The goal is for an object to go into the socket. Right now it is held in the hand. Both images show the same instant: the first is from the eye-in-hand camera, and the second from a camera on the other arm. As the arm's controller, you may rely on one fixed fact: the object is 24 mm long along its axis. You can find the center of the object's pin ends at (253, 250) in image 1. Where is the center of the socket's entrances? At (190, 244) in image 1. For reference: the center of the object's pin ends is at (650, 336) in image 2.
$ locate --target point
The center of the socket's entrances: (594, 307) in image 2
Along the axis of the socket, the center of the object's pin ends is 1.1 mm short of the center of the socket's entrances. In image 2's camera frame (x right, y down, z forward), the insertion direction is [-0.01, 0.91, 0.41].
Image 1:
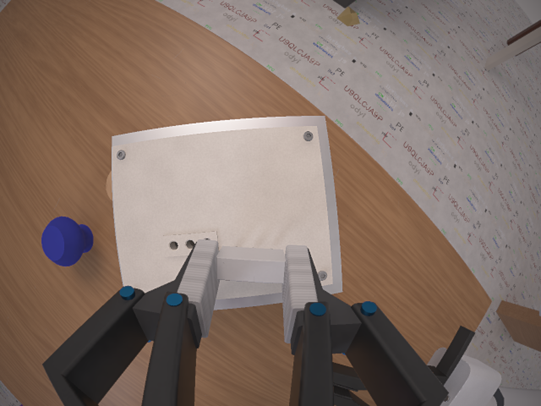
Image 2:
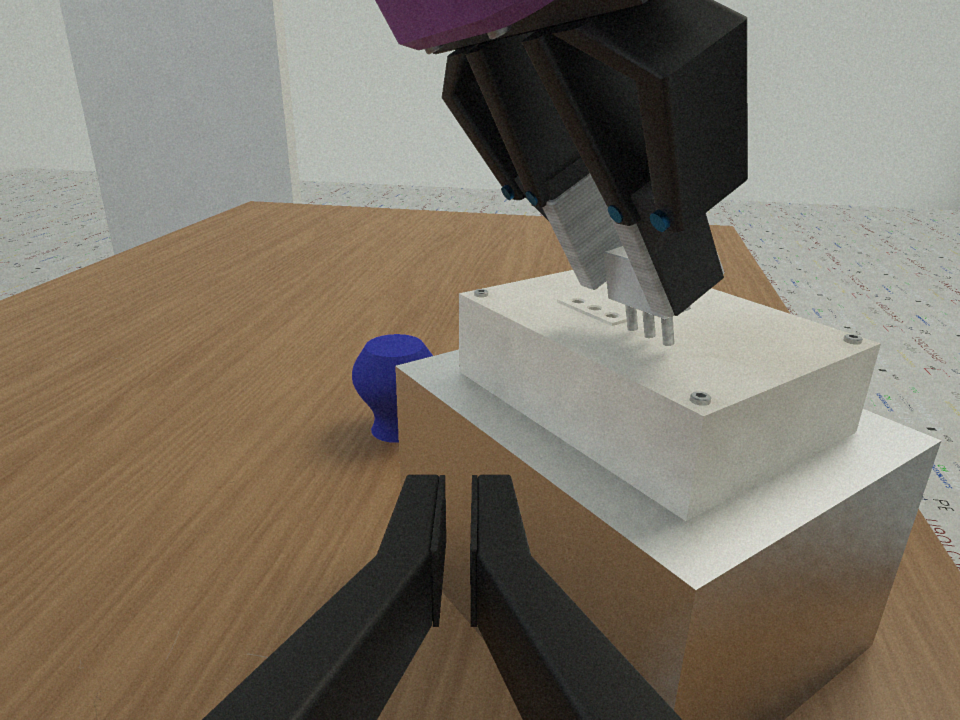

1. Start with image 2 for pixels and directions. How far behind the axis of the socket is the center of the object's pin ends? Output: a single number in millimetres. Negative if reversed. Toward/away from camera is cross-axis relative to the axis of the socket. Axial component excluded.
-23.4
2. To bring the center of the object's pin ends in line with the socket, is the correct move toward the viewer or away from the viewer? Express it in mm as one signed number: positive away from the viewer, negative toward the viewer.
23.4
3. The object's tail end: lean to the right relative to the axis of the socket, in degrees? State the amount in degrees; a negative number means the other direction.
-10.4
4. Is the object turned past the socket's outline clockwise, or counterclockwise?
clockwise
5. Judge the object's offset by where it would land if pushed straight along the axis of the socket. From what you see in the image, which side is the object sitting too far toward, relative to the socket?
The right
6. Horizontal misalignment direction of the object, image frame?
right
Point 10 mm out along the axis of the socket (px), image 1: (185, 247)
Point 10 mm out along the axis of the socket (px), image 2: (597, 278)
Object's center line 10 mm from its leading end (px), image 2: (647, 303)
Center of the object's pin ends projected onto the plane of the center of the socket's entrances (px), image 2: (649, 339)
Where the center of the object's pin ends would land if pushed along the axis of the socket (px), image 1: (253, 250)
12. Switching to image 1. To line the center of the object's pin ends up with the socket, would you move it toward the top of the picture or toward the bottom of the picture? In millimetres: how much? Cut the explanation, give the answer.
Up, 2.5 mm
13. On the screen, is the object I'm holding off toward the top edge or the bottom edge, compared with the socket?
bottom
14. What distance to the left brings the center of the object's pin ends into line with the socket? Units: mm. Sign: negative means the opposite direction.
29.0
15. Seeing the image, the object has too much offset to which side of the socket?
The right
